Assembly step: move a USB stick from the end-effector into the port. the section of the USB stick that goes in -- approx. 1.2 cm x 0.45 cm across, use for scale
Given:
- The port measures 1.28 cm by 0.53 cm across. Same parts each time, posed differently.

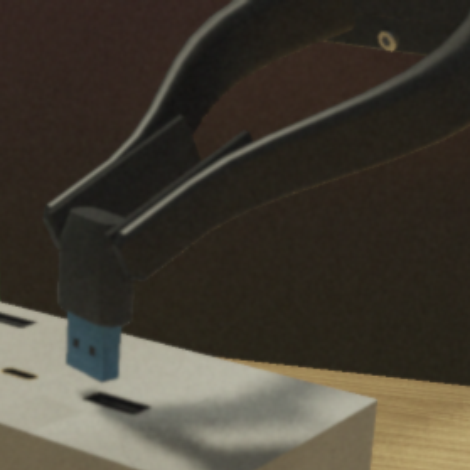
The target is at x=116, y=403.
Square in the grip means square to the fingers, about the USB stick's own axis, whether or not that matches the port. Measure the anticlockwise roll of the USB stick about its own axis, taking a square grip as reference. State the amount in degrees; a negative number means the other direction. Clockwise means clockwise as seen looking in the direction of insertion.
+4
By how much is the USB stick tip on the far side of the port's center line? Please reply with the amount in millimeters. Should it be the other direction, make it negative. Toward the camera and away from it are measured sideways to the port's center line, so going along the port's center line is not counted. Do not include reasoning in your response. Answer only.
+5.4
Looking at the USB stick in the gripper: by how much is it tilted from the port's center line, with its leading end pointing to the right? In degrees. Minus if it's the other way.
-2
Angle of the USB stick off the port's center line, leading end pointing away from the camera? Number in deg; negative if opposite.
+1
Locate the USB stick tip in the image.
x=92, y=371

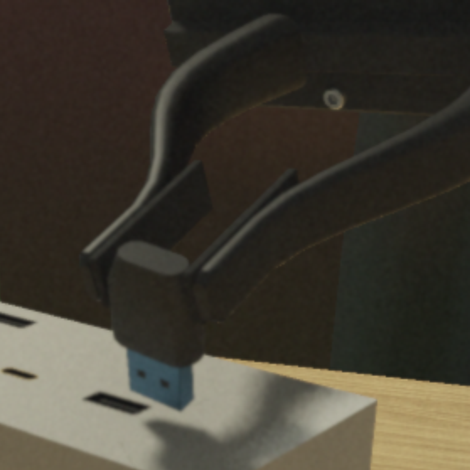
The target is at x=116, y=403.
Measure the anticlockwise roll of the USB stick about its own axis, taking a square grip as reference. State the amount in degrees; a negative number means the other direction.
-1
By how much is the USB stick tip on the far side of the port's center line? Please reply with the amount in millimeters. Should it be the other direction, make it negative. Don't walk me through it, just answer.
-7.5
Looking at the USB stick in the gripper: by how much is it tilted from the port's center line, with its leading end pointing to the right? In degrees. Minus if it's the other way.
+4
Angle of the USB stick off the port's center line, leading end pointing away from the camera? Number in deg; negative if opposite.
+20
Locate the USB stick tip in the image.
x=161, y=395

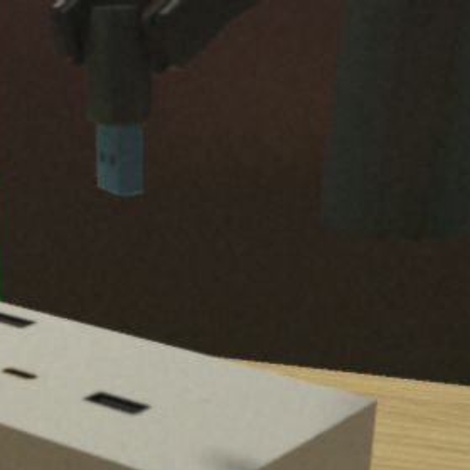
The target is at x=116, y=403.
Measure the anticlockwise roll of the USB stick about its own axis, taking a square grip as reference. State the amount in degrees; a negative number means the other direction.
-31
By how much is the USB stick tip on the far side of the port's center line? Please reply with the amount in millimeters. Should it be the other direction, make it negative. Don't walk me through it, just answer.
+1.7
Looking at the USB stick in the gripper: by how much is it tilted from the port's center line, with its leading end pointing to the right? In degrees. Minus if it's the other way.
+2
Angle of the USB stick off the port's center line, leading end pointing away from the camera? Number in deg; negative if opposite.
-4
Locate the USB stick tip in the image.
x=119, y=190
